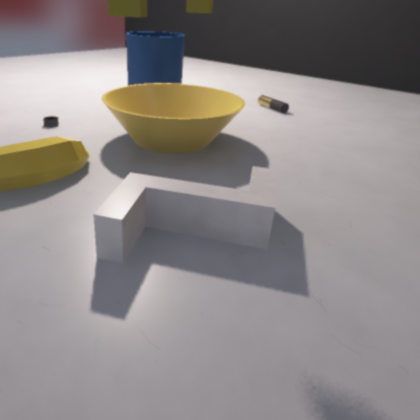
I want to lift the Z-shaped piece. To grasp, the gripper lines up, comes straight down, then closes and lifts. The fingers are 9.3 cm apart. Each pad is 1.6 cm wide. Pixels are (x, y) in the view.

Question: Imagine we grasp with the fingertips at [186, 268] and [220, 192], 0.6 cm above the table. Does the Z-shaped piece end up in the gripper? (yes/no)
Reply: yes
